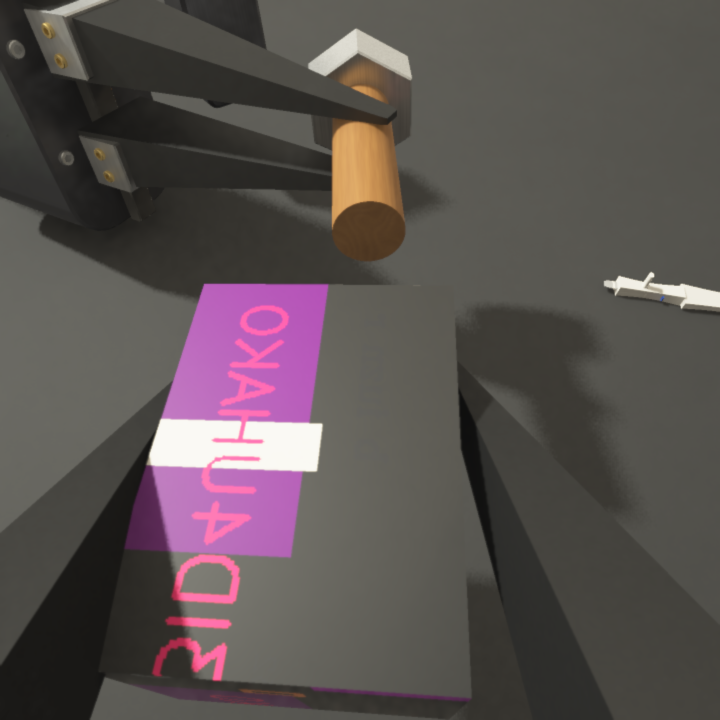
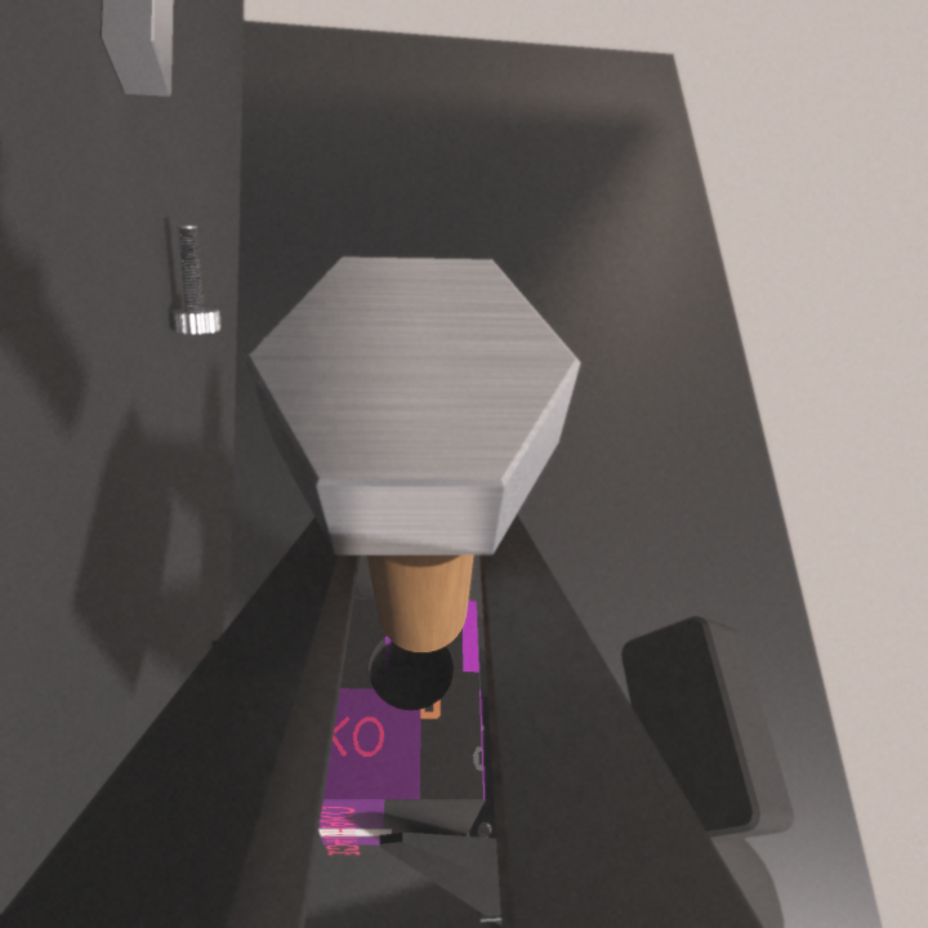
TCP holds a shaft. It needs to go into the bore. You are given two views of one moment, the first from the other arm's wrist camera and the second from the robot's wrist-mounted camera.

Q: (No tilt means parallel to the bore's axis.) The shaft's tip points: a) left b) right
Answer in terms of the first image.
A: b

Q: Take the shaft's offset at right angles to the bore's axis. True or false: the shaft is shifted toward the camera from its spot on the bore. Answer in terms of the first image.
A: True

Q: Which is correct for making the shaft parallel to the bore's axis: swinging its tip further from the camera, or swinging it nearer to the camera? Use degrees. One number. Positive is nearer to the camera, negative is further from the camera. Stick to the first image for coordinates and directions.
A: -4.2

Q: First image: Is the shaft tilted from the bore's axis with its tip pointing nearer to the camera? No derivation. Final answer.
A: Yes
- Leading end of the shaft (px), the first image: (368, 232)
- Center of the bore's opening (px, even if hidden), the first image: (360, 337)
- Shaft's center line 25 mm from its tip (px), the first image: (364, 171)
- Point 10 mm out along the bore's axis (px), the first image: (363, 299)
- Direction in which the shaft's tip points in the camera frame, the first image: [0.03, 0.77, -0.64]
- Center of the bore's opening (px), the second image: (411, 668)
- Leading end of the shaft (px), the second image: (422, 608)
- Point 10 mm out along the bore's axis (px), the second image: (413, 649)
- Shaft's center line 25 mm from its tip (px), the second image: (420, 552)
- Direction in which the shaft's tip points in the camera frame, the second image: [-0.04, 0.52, 0.85]
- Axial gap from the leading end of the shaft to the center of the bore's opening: 29.4 mm
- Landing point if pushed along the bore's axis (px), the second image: (415, 668)
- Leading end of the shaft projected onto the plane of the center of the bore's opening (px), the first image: (360, 335)
